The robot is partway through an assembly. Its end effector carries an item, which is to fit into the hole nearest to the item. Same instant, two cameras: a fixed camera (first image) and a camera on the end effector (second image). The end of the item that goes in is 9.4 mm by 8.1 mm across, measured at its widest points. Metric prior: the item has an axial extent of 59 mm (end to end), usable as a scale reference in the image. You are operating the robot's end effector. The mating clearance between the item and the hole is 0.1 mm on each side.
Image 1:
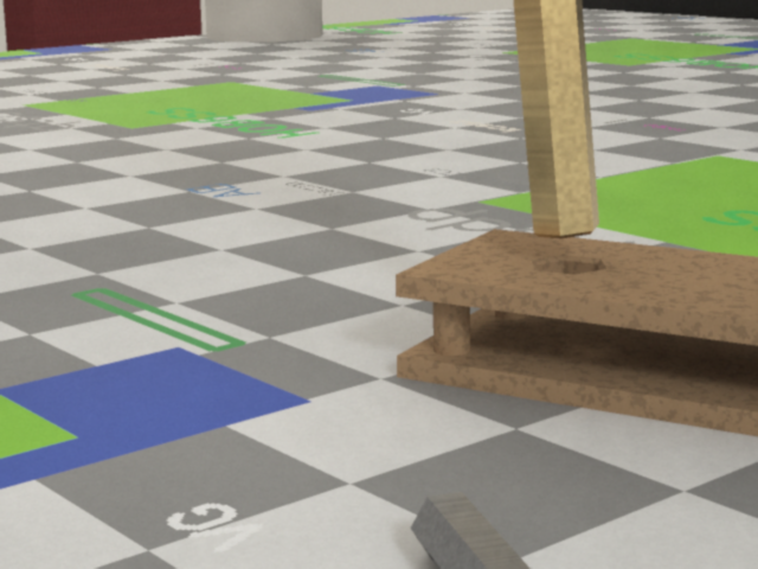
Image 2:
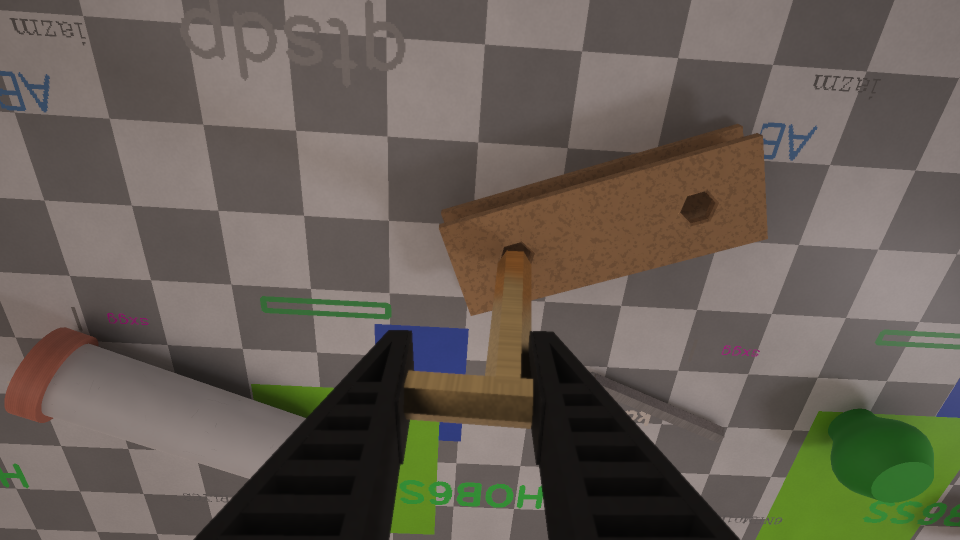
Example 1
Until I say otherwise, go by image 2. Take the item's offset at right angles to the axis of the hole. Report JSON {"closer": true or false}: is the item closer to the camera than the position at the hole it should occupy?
{"closer": true}
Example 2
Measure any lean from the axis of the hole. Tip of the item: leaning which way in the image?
Right
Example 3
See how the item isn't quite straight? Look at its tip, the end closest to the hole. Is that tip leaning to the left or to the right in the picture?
Right
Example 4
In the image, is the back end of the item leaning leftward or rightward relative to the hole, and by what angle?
Leftward, 5.8°
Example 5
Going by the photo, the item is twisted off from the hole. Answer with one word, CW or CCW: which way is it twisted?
CW
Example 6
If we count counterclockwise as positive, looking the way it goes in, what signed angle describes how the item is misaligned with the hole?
-17.6°
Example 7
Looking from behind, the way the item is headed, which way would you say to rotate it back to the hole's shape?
Counterclockwise.
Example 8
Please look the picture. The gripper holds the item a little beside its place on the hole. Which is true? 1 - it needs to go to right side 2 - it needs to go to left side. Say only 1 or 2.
1
